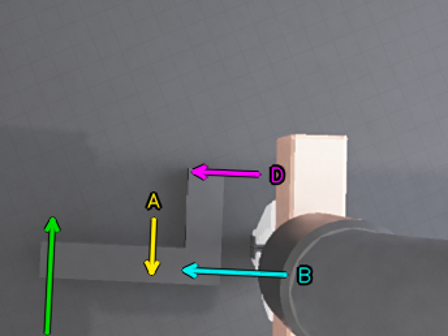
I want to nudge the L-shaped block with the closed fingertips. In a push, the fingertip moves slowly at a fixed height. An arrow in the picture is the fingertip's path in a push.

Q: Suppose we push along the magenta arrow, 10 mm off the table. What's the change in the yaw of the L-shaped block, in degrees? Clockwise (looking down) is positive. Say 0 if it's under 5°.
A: -19
